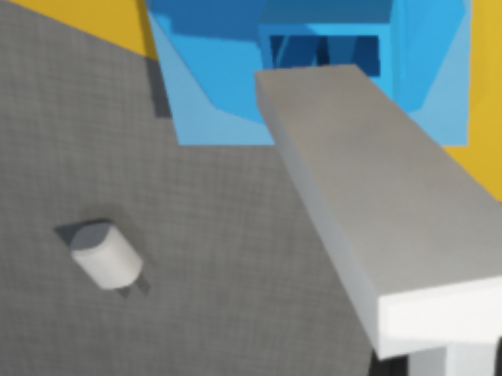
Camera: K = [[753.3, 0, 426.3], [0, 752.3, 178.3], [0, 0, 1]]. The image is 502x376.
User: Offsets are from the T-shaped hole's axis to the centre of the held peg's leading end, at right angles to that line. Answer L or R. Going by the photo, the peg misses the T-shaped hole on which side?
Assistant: L
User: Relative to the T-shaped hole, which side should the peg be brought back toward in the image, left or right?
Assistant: Right
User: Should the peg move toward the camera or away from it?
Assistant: toward
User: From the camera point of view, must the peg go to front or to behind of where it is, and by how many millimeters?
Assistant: To front, 1.6 mm
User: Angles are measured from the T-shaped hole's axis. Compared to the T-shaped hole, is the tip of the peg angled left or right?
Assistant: Left.
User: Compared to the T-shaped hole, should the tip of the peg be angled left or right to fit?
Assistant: Right.
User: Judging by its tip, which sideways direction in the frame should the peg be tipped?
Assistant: Right
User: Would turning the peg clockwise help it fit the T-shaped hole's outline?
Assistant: No.
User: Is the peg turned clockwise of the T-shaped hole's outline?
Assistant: Yes.
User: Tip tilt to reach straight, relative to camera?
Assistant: 18° toward the camera.
